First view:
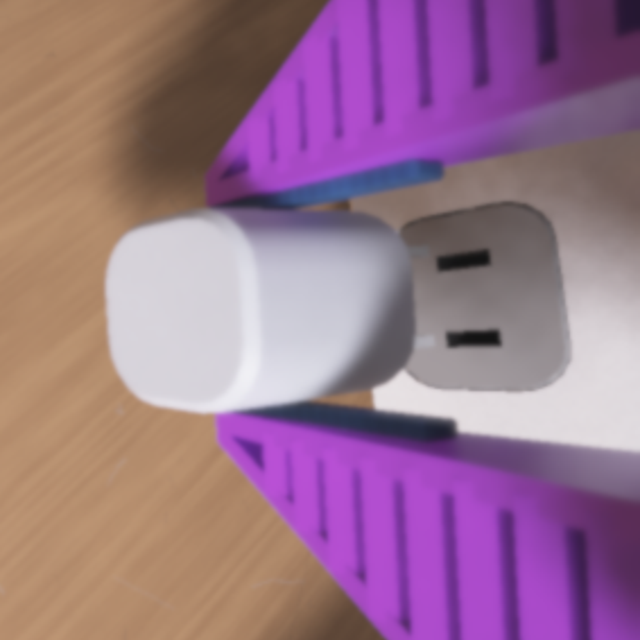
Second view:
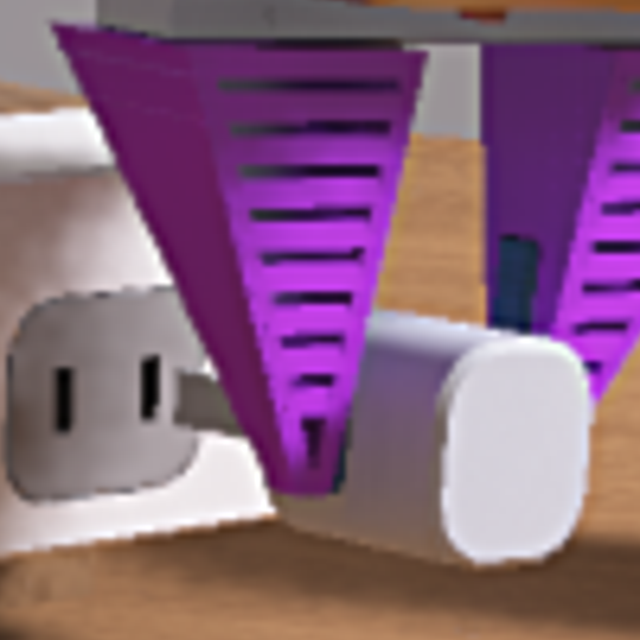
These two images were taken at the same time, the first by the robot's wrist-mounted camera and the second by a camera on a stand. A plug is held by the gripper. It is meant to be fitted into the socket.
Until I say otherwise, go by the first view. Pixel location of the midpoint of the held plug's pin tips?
(408, 296)

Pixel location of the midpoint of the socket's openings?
(467, 299)

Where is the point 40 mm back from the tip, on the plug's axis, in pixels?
(197, 310)

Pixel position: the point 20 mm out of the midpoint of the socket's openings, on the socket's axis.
(382, 304)

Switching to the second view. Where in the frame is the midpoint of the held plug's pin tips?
(221, 393)

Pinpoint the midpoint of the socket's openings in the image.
(107, 394)

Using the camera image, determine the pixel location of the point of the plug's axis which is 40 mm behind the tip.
(483, 448)

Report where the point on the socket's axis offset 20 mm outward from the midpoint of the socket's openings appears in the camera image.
(227, 424)

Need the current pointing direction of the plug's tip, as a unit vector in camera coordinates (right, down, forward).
[-0.72, -0.13, 0.69]

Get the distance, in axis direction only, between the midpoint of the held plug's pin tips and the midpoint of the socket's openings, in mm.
19 mm

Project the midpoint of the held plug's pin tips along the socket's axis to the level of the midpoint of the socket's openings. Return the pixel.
(103, 365)

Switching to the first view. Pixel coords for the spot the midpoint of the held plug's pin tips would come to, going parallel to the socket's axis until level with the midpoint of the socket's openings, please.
(492, 293)

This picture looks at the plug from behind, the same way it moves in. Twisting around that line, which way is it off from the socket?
Clockwise.

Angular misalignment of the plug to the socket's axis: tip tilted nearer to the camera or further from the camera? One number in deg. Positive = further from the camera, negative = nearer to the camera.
1

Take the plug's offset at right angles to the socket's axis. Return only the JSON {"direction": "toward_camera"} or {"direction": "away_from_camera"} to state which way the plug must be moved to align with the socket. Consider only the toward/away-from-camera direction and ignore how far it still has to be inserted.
{"direction": "away_from_camera"}

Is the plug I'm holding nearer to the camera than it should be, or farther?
It's nearer than it should be.
